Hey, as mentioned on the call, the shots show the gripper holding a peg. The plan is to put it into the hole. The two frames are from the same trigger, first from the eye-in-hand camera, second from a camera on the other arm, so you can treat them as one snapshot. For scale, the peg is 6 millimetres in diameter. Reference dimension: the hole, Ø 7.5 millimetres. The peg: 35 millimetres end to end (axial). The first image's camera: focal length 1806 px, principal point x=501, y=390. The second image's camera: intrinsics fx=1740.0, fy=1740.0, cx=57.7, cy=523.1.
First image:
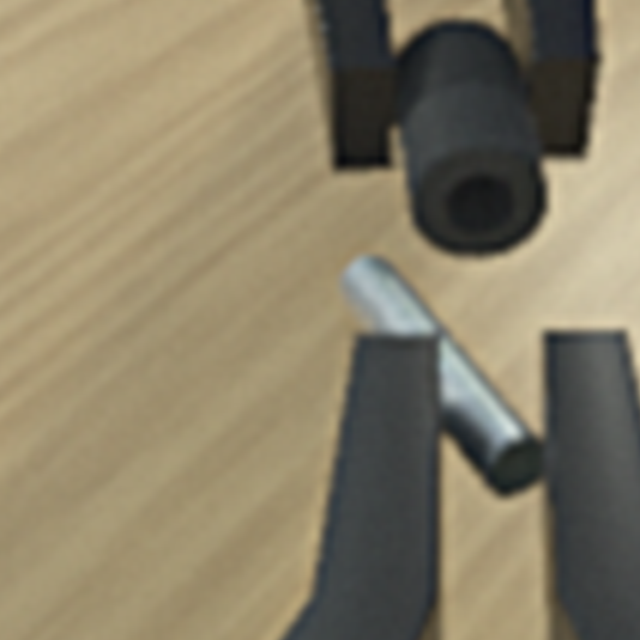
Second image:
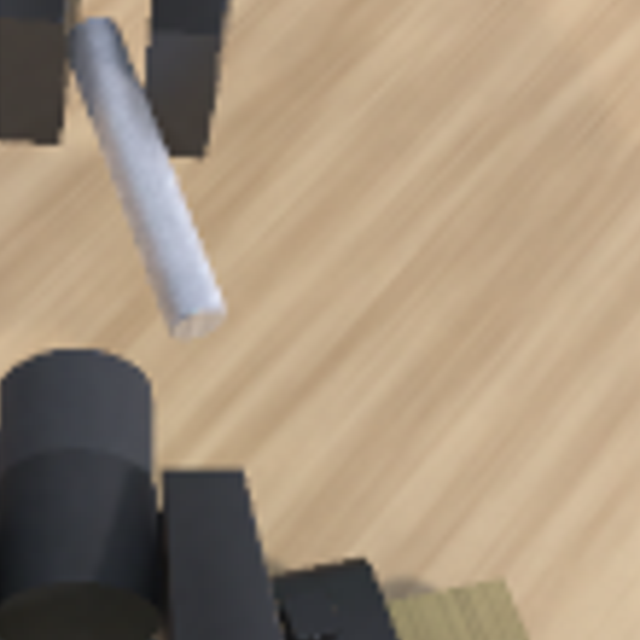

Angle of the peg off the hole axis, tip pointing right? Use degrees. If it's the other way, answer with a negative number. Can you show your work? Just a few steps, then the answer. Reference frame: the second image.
Tip at x=198, y=325
30 mm back along its center line: x=103, y=72
If it were straight, that would be at x=186, y=97
The difference has a component of 82.1 px left
At about 9.76 px/mm, that's 82.1 / 9.76 = 8.4 mm
Its tail end leans asin(8.4 / 30) = 16° that way, so its tip points right
Final answer: 16
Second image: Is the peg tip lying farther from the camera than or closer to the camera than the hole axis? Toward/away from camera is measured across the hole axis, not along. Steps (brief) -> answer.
The second image: tip at x=198, y=325, hole at x=74, y=392
The first image: tip at x=367, y=282, hole at x=480, y=205
Let g be the gap along the axis, d the offset away from the second image's camera, and s the offset to the right in the second image
s ≈ 11.7 mm
In the second image it looks 6.3 mm out along the axis: 0.81 g - 0.59 d + 0.03 s = 6.3
In the first image it looks 5.1 mm out along the axis: 0.6 g + 0.78 d - 0.18 s = 5.1
Solving: g = 9.0 mm, d = 2.3 mm
Final answer: Farther
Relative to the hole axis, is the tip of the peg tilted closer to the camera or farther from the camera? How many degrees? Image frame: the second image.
11 deg farther
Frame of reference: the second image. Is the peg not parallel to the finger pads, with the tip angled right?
Yes
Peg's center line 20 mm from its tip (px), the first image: x=447, y=382
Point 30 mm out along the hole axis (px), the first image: x=518, y=410
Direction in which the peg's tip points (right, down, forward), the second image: [0.29, 0.89, -0.34]
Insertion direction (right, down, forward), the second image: [0.00, 0.85, -0.52]
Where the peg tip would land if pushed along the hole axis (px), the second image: x=202, y=403
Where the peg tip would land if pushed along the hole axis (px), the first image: x=361, y=225
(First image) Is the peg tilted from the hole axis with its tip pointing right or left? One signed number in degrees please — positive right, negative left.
-18
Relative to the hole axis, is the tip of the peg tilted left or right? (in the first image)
Left
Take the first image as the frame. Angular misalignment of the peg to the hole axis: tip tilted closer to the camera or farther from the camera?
Farther
